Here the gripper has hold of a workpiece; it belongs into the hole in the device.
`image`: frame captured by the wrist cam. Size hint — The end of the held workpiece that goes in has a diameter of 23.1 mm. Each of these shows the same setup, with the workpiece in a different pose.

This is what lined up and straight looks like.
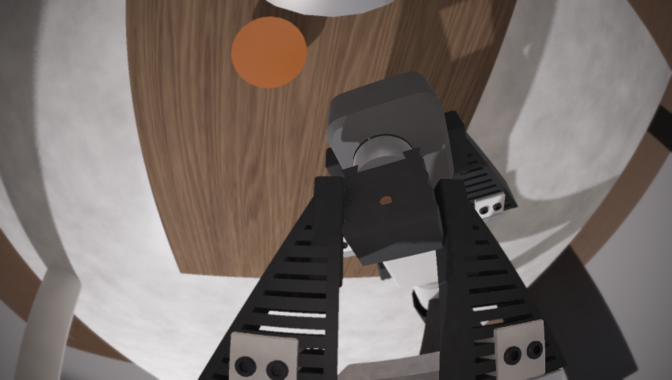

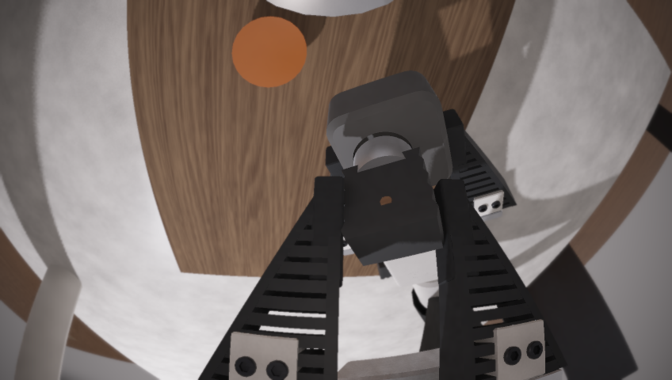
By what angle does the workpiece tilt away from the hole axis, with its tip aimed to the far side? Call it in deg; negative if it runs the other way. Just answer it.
0
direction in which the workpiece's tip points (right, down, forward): [0.02, -0.71, 0.70]

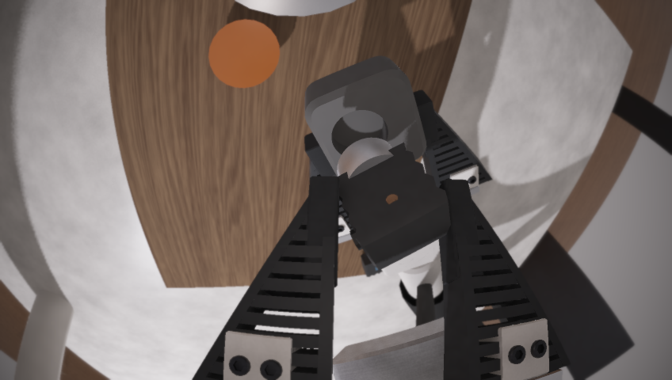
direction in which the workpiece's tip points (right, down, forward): [-0.28, -0.64, 0.72]

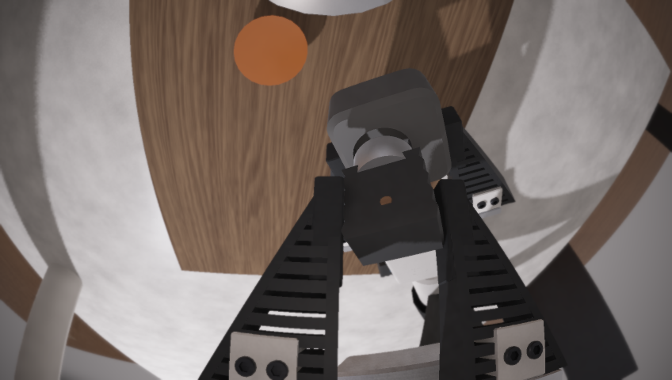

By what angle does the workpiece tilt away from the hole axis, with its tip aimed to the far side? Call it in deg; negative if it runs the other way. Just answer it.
0
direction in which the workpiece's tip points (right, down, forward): [0.02, -0.71, 0.70]

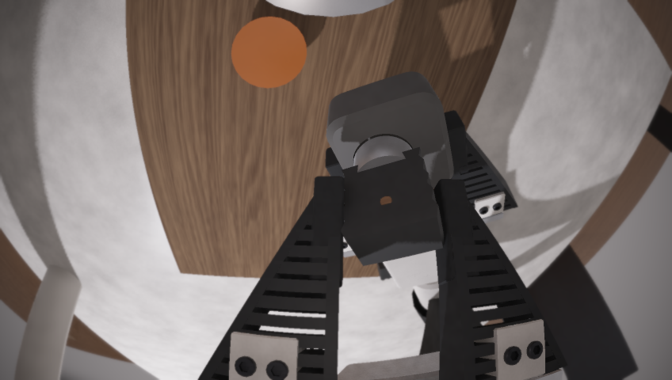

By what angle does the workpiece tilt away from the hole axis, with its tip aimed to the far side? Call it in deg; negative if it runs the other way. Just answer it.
0
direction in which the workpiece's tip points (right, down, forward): [0.02, -0.71, 0.70]
